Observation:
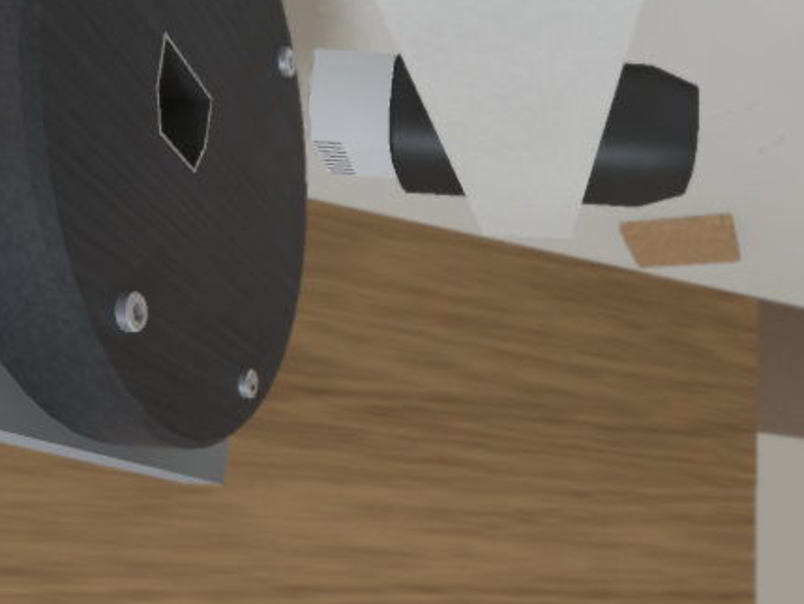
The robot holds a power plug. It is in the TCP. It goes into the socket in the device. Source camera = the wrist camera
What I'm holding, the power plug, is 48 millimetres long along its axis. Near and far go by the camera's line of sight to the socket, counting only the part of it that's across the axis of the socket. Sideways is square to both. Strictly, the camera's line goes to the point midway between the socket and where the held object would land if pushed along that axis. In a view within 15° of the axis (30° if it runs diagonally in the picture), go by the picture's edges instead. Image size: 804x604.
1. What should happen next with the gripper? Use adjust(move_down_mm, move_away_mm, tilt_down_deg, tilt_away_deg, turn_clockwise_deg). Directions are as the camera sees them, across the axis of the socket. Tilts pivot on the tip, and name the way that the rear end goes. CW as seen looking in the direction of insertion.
adjust(0.0, -0.2, 0, 0, 0)
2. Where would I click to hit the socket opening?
(183, 110)
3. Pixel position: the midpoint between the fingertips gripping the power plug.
(531, 160)
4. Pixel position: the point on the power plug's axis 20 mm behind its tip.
(476, 128)
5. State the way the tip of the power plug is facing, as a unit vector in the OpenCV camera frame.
[-1.00, -0.06, -0.01]
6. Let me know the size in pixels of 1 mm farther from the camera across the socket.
3.5
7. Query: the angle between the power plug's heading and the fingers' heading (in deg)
90
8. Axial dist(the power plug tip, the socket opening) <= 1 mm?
no
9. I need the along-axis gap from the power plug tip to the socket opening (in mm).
17.9
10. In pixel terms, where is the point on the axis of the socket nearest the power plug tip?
(322, 118)
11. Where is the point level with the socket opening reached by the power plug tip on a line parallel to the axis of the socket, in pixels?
(184, 110)
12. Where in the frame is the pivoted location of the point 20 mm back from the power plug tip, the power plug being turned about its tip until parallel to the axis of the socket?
(476, 126)
